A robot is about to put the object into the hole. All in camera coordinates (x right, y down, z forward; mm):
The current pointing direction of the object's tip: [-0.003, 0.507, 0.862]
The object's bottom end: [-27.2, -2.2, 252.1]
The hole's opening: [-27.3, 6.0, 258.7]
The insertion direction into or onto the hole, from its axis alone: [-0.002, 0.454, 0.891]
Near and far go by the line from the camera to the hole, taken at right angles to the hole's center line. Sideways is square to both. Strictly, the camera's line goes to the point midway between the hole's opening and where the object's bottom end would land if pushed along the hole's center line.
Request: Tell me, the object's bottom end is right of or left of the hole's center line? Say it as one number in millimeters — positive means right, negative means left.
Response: 1
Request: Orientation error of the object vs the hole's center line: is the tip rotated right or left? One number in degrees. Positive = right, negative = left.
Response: -1
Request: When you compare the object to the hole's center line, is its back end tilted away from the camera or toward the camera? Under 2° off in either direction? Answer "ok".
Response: Away
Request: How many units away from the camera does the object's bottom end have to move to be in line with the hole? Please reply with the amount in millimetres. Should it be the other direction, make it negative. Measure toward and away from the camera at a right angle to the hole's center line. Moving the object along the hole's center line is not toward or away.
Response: -4
